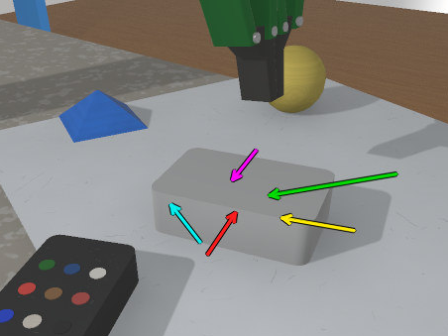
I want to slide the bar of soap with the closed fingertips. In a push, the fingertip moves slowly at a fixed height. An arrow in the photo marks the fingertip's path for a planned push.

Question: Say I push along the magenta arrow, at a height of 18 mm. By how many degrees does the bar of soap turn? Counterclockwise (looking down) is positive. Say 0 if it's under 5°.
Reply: 9
